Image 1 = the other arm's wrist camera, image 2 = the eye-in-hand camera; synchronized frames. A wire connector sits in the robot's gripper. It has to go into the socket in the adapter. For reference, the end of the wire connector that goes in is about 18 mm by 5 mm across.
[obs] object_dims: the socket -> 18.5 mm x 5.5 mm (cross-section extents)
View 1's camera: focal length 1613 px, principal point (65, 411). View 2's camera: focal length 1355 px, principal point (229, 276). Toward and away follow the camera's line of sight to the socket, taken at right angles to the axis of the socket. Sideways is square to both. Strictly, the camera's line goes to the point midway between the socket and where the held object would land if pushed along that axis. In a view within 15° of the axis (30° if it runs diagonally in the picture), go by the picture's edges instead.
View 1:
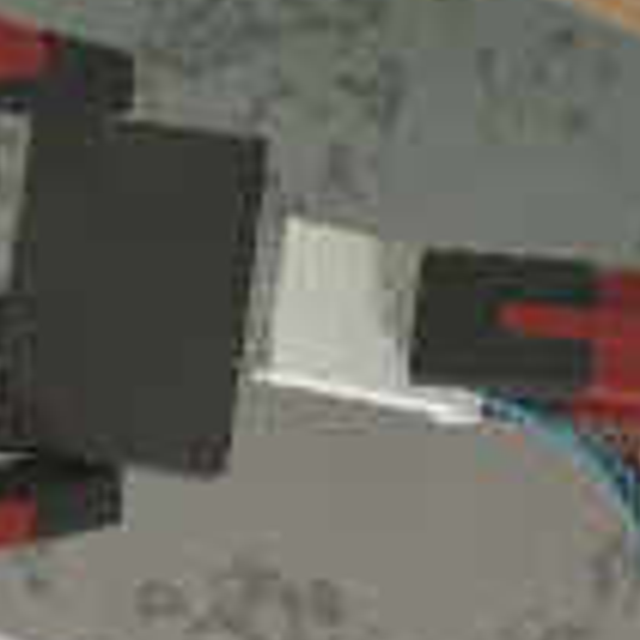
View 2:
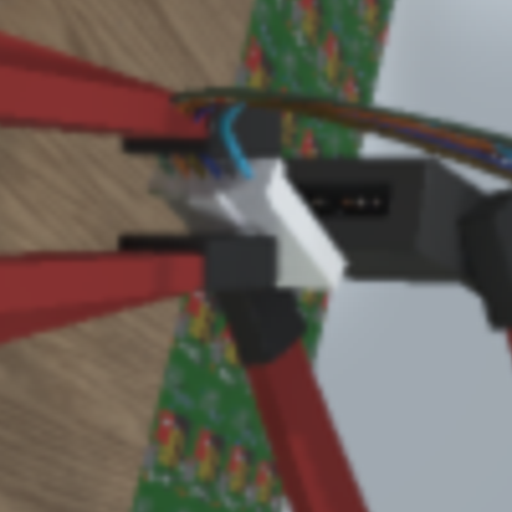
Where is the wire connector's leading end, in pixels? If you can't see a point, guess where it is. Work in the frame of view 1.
(268, 296)
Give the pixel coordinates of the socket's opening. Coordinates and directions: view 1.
(235, 356)
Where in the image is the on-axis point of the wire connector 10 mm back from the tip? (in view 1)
(346, 313)
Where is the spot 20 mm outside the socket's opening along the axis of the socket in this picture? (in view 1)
(401, 379)
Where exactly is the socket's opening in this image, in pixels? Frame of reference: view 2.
(334, 198)
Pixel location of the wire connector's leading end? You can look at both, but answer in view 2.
(288, 273)
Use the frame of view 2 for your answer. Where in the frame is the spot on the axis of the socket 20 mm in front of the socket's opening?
(271, 165)
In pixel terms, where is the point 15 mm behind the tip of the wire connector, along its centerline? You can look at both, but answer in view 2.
(247, 221)
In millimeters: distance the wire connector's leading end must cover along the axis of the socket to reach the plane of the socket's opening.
1.5 mm
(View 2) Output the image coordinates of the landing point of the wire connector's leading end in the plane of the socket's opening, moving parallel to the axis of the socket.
(293, 274)
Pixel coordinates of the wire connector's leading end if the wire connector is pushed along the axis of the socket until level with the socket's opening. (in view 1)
(254, 295)
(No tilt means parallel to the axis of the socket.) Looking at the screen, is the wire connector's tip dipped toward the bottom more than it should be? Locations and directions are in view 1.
No
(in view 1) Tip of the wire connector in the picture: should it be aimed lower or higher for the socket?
lower
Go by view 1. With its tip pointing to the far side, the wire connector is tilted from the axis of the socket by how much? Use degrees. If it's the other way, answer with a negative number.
-19
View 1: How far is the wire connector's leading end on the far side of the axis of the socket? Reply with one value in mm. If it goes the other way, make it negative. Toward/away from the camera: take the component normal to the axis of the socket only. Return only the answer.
-10.9
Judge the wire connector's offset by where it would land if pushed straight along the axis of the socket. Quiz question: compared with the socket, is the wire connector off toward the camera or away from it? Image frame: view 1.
Toward it
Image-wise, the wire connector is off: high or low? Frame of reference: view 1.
High
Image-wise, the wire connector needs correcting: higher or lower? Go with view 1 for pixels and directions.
Lower
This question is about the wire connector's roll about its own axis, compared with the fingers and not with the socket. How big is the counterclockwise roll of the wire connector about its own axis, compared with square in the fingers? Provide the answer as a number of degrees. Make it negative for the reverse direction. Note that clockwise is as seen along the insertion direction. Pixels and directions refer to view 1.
0
